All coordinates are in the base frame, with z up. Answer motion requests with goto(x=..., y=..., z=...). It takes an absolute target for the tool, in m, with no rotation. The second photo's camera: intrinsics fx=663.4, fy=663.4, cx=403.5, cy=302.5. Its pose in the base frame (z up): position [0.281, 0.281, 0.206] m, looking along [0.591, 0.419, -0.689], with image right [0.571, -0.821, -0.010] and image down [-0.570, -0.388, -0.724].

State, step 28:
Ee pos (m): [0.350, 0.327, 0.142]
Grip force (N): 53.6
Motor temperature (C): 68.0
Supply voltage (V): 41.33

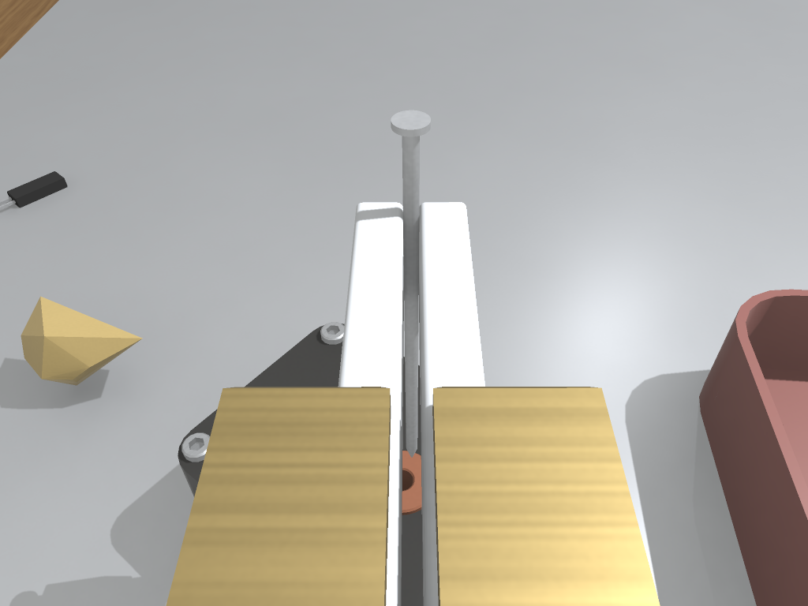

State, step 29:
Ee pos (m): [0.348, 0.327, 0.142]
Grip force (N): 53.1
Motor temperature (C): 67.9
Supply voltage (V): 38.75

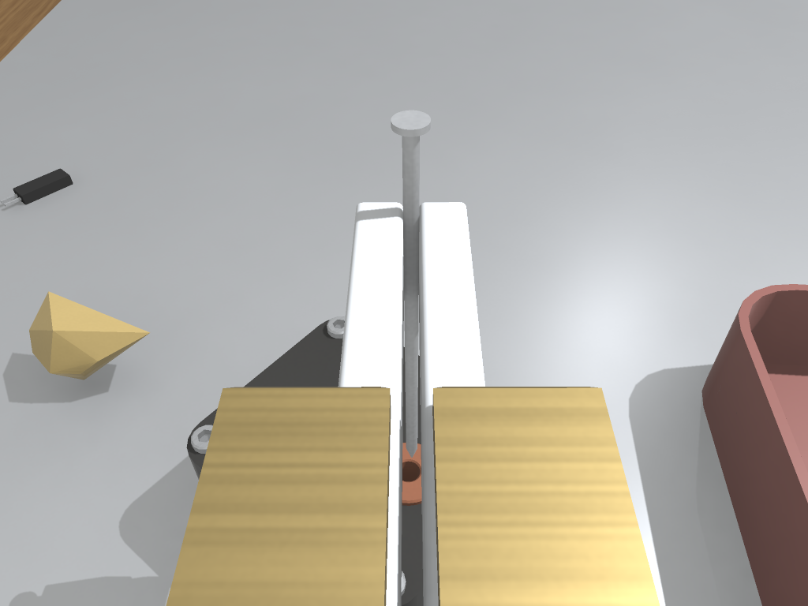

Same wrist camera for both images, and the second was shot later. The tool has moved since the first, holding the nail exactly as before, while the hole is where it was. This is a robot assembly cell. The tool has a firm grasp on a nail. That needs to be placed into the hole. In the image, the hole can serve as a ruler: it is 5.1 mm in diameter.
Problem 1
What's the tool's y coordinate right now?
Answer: 0.327 m

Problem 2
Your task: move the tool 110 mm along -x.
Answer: goto(x=0.238, y=0.327, z=0.142)

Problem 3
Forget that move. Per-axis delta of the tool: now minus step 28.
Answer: [-0.002, 0.000, 0.000]

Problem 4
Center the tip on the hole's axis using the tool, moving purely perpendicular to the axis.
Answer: goto(x=0.348, y=0.328, z=0.142)
